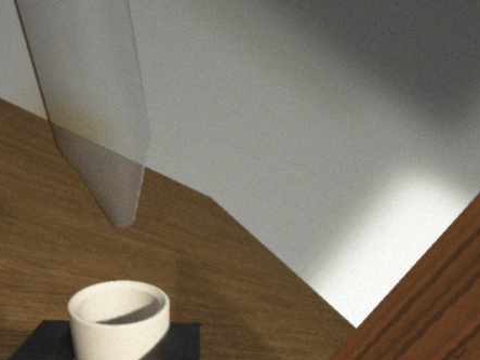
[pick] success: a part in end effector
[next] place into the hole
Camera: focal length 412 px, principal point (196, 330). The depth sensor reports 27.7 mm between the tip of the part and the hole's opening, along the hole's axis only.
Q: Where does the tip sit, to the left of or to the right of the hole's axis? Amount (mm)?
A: 2.8 mm right
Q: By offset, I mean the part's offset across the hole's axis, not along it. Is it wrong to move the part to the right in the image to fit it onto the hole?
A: Yes
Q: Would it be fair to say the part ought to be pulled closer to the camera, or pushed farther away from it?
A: pushed
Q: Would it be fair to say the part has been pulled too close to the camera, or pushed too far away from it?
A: pulled
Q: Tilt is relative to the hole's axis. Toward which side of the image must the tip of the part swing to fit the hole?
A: Left
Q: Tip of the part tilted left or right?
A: Right
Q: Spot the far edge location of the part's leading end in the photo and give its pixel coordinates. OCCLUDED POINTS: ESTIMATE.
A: (123, 221)
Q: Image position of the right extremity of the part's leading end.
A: (133, 222)
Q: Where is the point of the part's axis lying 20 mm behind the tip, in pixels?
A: (106, 149)
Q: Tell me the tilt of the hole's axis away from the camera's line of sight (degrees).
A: 63
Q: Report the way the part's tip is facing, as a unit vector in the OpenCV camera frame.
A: [0.13, 0.84, 0.52]
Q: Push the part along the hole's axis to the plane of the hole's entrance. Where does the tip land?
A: (128, 309)
